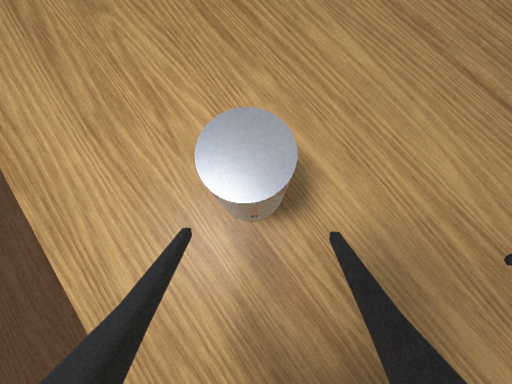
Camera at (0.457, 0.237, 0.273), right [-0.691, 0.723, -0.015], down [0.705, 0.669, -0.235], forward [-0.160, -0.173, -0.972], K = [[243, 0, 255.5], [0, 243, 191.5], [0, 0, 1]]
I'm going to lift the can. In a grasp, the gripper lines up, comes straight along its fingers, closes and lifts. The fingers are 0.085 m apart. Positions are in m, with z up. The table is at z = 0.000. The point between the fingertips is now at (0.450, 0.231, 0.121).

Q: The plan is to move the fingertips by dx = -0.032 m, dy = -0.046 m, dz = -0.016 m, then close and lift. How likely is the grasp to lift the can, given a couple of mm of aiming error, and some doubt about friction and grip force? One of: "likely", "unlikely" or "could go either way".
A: likely

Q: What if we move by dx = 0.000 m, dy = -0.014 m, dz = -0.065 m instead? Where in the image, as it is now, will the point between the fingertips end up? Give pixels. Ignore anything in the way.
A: (248, 227)

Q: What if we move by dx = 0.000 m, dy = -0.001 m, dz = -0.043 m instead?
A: (258, 236)

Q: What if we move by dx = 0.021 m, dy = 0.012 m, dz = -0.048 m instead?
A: (252, 269)

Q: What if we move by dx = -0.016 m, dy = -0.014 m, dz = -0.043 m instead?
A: (261, 211)

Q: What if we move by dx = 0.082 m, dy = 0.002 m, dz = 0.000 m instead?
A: (162, 344)

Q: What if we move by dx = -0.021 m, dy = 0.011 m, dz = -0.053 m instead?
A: (287, 229)

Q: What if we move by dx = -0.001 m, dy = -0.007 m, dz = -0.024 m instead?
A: (253, 227)

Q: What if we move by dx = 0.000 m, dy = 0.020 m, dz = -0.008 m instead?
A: (282, 256)
